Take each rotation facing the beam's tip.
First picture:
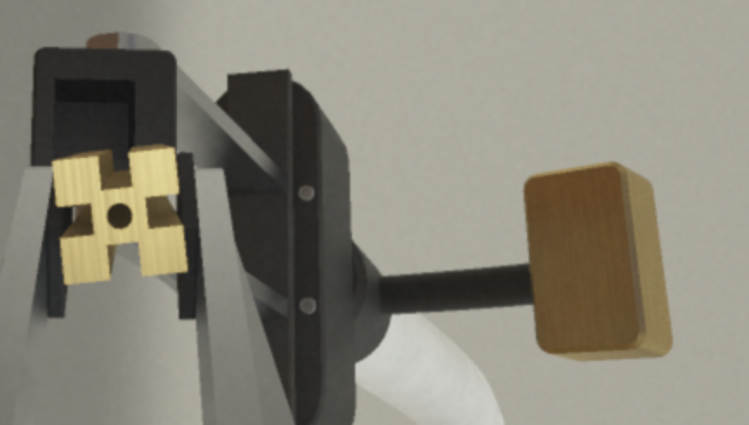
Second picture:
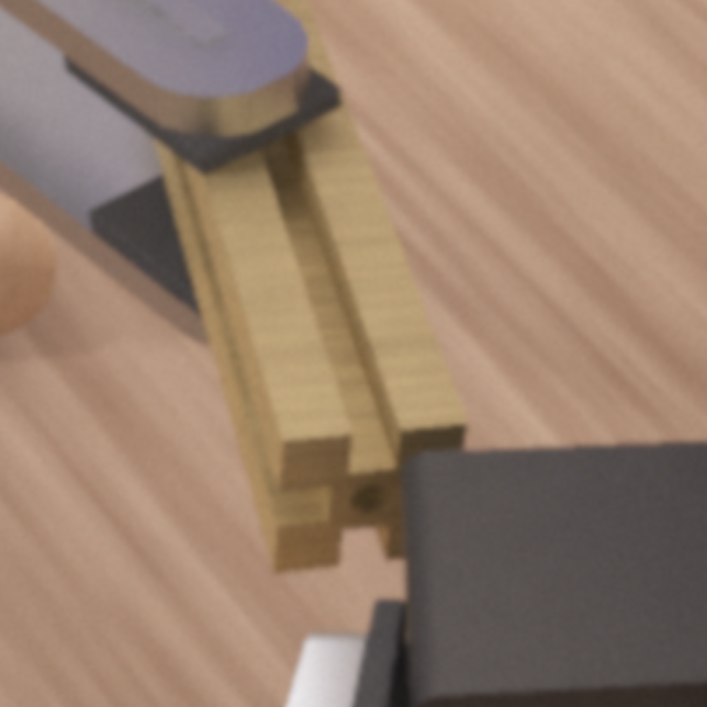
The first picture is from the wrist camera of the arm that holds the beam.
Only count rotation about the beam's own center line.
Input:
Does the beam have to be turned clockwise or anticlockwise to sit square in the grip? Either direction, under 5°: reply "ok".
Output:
anticlockwise
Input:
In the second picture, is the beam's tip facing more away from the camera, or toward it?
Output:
toward
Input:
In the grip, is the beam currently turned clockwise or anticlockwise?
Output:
clockwise
